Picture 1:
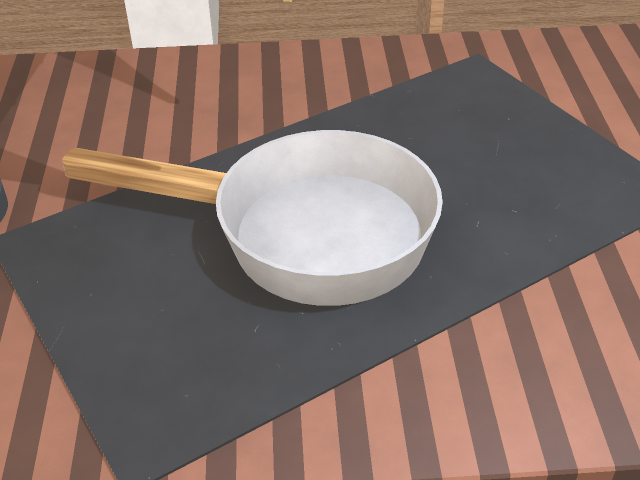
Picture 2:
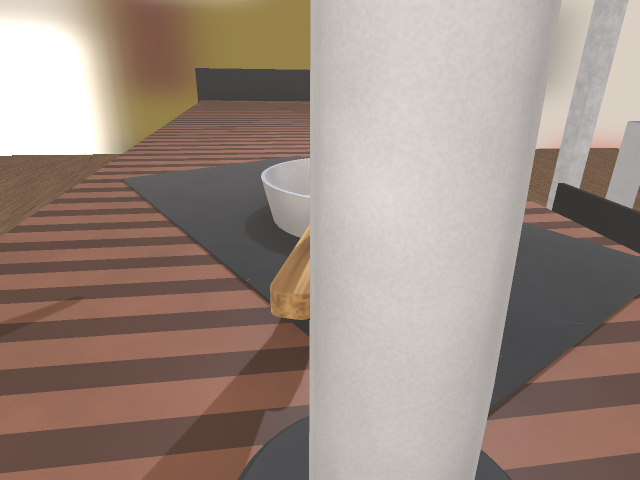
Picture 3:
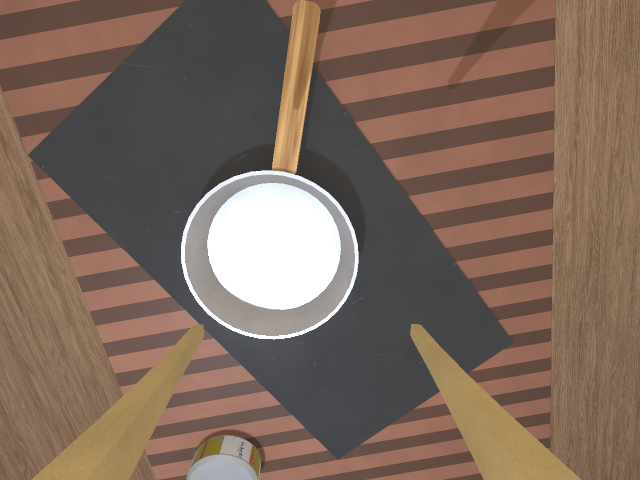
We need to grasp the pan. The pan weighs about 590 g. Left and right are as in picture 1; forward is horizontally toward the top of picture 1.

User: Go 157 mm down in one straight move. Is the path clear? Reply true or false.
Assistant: true
